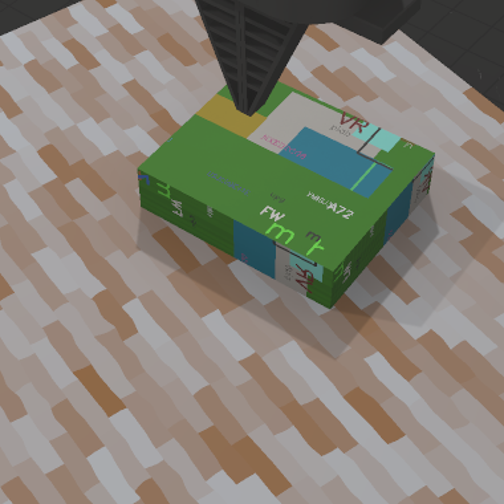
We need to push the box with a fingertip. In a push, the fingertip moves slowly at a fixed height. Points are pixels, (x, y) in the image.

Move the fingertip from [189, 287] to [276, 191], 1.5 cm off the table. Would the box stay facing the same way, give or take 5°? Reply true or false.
true
